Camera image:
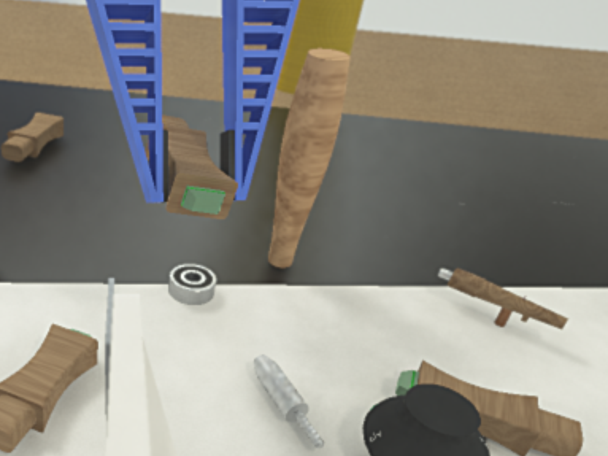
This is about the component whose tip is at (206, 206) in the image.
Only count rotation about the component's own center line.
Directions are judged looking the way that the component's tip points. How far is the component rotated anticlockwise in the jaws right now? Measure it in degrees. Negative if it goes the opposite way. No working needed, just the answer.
10

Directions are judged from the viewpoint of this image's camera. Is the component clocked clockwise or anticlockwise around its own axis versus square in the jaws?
Clockwise

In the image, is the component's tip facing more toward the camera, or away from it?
Toward

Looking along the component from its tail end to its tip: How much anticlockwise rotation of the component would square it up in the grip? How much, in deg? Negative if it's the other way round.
-10

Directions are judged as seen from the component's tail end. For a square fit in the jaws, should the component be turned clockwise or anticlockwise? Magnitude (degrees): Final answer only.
Clockwise, 10°
